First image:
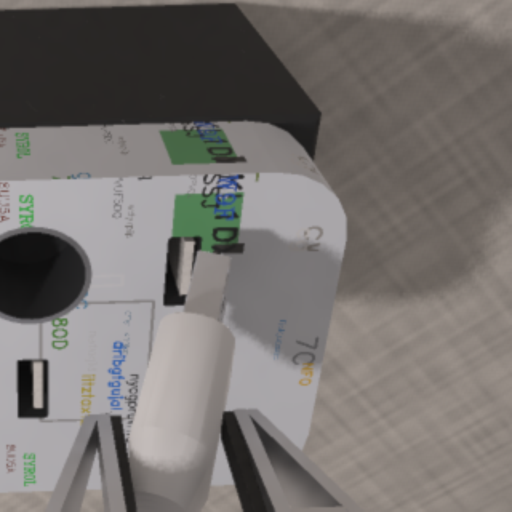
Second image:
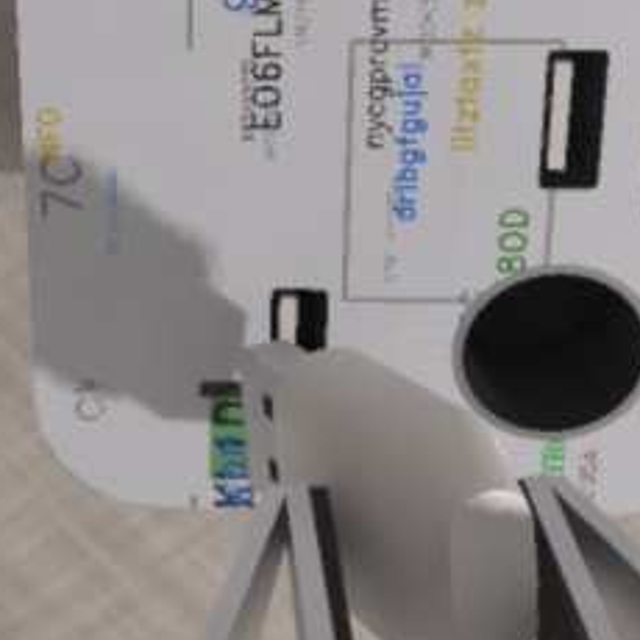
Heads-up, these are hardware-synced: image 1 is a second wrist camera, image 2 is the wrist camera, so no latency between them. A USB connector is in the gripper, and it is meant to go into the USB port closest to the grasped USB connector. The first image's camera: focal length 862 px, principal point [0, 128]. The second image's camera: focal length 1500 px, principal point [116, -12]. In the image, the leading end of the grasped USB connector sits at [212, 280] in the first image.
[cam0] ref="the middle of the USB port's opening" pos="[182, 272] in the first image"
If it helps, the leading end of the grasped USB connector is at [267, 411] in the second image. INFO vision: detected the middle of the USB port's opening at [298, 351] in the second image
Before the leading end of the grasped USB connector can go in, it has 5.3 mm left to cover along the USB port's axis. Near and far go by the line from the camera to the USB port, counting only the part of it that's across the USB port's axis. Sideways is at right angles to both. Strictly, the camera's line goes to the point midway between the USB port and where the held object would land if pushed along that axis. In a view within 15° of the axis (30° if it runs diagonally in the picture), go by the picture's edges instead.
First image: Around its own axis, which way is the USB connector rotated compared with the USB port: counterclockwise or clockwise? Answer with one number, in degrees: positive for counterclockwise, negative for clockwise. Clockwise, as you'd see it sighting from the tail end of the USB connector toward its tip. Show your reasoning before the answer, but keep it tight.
Across its tip, its midline runs from [195, 276] to [228, 283]
Matched to the USB port, that would run from [195, 276] to [228, 284]
So it's rolled about 2° counterclockwise
So: 2
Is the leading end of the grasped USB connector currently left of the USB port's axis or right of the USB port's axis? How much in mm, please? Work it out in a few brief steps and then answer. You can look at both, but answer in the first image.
Tip at [212, 280], USB port at [182, 272]
Gap along the axis ≈ 5.3 mm
Pushed straight in, it lands at [203, 257]
Its miss has a component of 25.1 px right
Scale that way ≈ 6.99 px/mm
Offset = 25.1 / 6.99 = 3.6 mm
So: 3.6 mm right
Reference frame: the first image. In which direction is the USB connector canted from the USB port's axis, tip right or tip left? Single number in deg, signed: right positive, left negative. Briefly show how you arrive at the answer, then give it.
Tip at [212, 280]
30 mm back along its center line: [166, 480]
If it were straight, that would be at [278, 451]
The difference has a component of 117.6 px left
At about 9.02 px/mm, that's 117.6 / 9.02 = 13.0 mm
Its tail end leans asin(13.0 / 30) = 26° that way, so its tip points right
So: 26
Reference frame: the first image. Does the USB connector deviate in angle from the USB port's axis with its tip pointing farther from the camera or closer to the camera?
Closer
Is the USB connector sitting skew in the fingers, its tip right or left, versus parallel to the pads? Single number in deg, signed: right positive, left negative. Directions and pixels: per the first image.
20
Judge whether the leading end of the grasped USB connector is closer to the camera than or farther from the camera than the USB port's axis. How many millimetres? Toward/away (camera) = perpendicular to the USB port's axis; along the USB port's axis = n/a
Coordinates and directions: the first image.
1.3 mm closer
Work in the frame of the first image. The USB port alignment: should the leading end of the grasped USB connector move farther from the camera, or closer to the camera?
Farther
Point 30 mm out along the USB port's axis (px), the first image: [236, 431]
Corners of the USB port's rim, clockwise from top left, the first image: [168, 237], [202, 236], [195, 305], [162, 306]
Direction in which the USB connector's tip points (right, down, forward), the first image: [0.34, -0.65, 0.68]
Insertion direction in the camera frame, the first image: [-0.02, -0.46, 0.89]
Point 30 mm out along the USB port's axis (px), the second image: [326, 592]
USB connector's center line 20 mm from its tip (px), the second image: [382, 496]
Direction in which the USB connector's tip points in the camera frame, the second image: [-0.32, -0.04, 0.95]
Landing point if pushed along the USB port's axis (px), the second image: [264, 376]
